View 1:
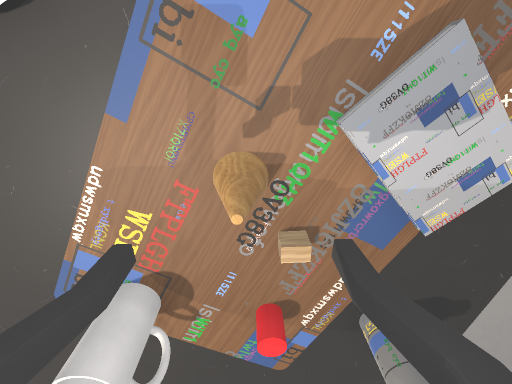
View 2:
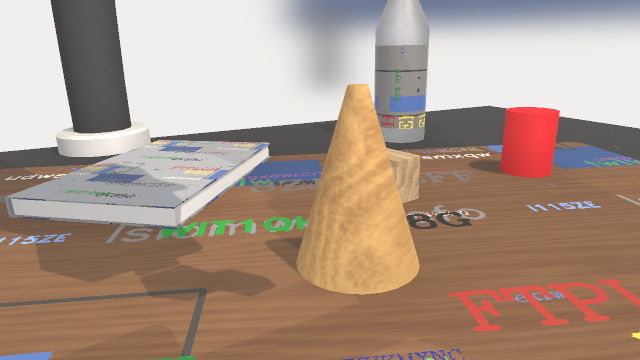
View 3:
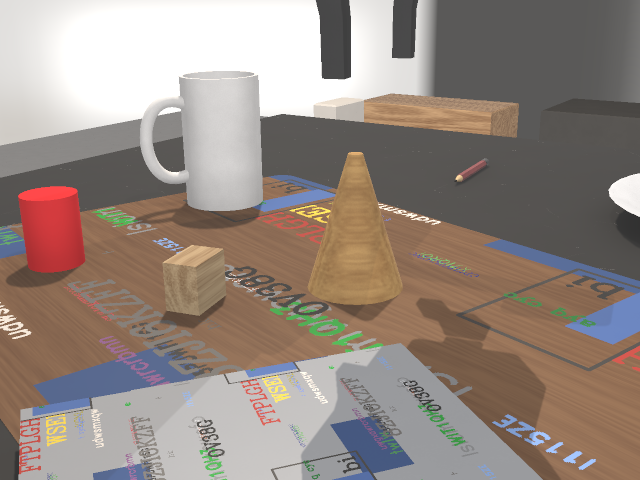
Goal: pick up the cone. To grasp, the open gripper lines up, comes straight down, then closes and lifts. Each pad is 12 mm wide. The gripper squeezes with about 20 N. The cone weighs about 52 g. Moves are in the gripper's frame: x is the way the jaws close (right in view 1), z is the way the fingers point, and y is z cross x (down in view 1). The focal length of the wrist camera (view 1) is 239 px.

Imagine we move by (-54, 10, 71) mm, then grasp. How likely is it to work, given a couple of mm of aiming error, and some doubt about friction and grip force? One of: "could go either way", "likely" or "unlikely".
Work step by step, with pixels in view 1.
Open fingertips: (107, 207) and (237, 205)
Their height above the table: 62 mm
Way in: a finger hits the cone at (236, 223).
Answer: unlikely
